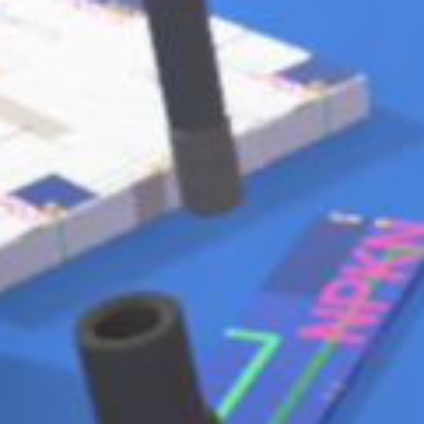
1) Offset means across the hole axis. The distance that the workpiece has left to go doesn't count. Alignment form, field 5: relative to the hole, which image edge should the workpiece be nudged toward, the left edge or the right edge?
Left edge
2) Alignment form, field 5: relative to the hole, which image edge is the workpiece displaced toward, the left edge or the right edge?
Right edge
